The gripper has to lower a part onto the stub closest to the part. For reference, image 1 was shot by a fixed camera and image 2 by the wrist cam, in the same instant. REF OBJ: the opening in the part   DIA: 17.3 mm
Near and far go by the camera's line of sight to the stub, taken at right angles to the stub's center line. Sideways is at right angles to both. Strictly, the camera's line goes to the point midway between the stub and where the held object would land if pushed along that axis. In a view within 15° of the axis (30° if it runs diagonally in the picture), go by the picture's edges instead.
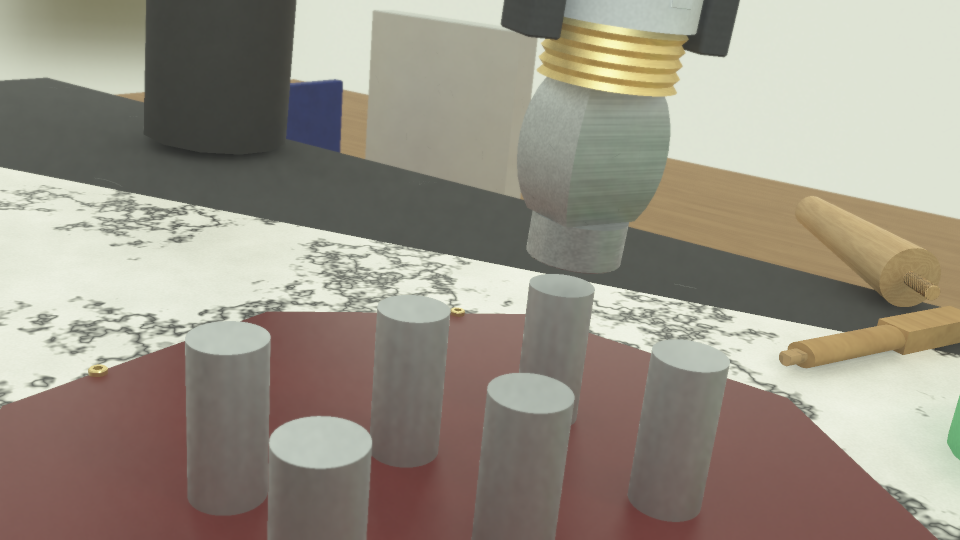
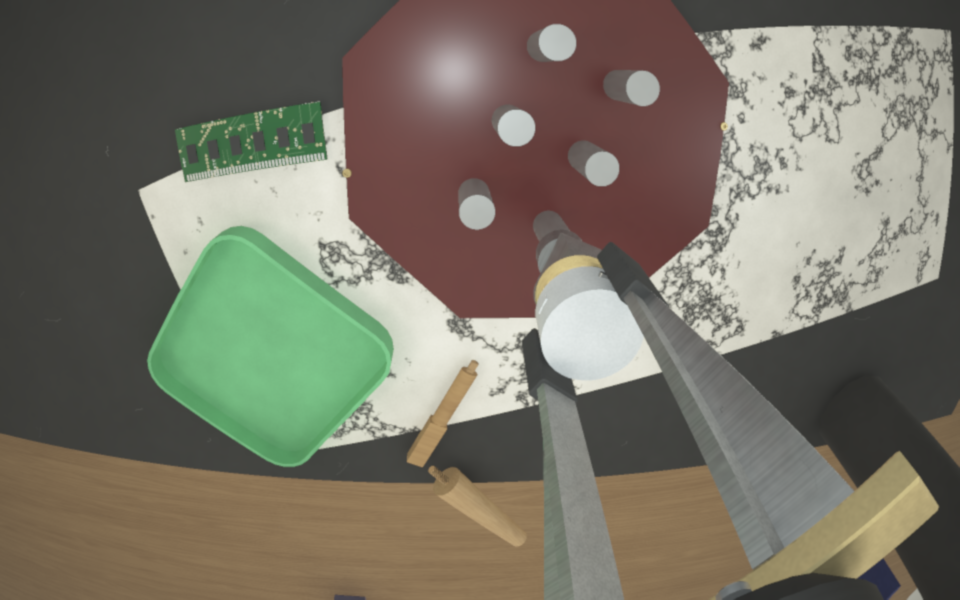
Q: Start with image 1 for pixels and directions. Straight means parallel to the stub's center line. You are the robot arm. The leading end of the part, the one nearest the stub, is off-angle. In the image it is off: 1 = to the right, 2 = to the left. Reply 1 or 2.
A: 2
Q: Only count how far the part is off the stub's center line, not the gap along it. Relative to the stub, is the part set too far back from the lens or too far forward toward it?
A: Too far forward toward the lens, 1.3 mm.
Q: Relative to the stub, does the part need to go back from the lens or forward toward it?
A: Back from the lens, 1.3 mm.
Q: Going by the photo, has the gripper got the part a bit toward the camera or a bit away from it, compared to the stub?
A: A bit toward the camera, 1.3 mm.
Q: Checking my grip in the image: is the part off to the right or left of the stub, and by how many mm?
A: Right, 1.7 mm
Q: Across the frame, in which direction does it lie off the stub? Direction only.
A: right
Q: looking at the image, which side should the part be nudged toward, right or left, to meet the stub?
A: left
